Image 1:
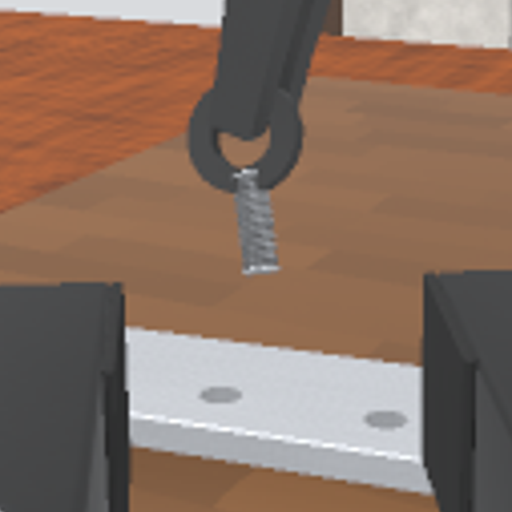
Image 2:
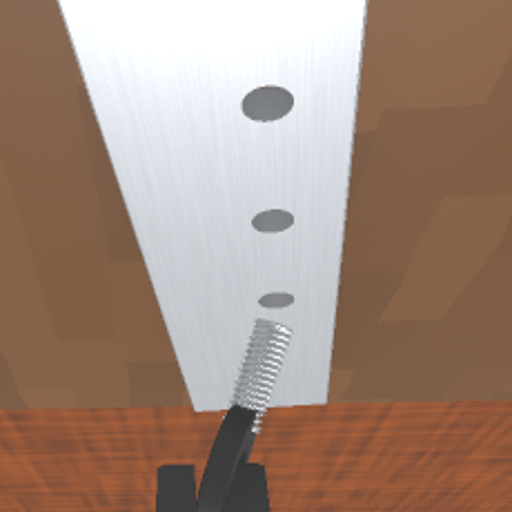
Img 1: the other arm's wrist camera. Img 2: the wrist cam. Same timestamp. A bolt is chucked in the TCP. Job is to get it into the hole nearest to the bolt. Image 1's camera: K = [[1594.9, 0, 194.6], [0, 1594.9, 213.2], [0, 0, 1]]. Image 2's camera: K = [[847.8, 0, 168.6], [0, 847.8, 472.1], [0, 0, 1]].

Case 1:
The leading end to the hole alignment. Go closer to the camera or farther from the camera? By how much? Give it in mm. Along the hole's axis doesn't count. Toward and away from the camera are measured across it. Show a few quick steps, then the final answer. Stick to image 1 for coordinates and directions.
Image 1: leading end at [261, 272], hole at [220, 395]
Image 2: leading end at [274, 325], hole at [272, 221]
Let g be the gap along the axis, d the offset away from image 1's camera, and s the offset to the right in image 1
s ≈ 6.7 mm
In image 1 it looks 18.6 mm out along the axis: 0.92 g + 0.4 d - 0.01 s = 18.6
In image 2 it looks -0.6 mm across the axis (right is positive): -0.93 d - 0.36 s = -0.6
Solving: g = 21.1 mm, d = -1.9 mm
=> 1.9 mm farther
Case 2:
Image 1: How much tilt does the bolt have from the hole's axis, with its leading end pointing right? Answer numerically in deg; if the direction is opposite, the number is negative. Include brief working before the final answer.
Leading end at [261, 272]
20 mm back along its center line: [246, 145]
If it were straight, that would be at [260, 146]
The difference has a component of 13.5 px left
At about 6.56 px/mm, that's 13.5 / 6.56 = 2.1 mm
Its back end leans asin(2.1 / 20) = 6° that way, so its leading end points right
=> 6
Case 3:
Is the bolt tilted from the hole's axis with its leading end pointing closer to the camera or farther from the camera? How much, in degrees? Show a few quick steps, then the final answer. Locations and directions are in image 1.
If it were straight, the bolt would be seen about 71° from end-on
It's seen about 96° from end-on
Its back end leans 96 - 71 = 25° farther from the camera, so its leading end points closer to the camera
=> 25 degrees closer
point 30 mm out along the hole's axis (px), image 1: [216, 214]
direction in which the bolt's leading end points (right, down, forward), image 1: [0.11, 0.98, -0.15]
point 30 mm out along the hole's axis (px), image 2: [282, 399]
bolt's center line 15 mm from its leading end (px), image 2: [241, 424]
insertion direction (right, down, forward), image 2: [-0.01, -0.96, 0.27]
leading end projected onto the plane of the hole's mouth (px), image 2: [267, 196]
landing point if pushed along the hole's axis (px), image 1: [262, 399]
